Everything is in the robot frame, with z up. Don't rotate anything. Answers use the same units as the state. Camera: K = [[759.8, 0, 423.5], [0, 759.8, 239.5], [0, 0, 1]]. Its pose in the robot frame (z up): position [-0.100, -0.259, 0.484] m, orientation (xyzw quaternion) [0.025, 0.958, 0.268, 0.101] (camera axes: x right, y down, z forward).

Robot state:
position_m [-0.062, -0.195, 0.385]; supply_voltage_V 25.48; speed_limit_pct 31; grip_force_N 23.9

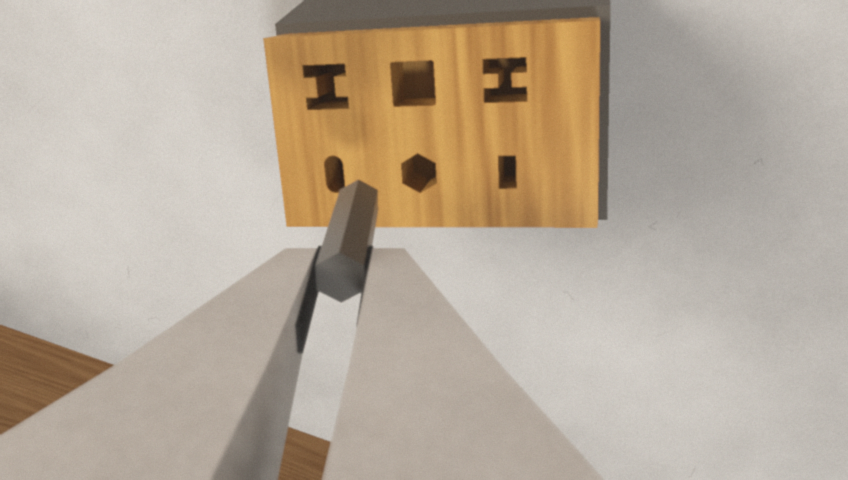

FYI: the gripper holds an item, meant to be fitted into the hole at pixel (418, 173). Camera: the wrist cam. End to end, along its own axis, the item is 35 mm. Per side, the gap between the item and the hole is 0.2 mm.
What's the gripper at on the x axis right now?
-0.062

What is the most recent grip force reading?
23.9 N

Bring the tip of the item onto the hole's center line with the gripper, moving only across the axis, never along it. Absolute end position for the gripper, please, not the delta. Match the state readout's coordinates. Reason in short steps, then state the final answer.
Now at [-0.062, -0.195, 0.385]
Move by [-0.008, 0.000, 0.000]
x: -0.062 - 0.008 = -0.070
y: -0.195 + 0.000 = -0.195
z: 0.385 + 0.000 = 0.385
So: [-0.070, -0.195, 0.385]
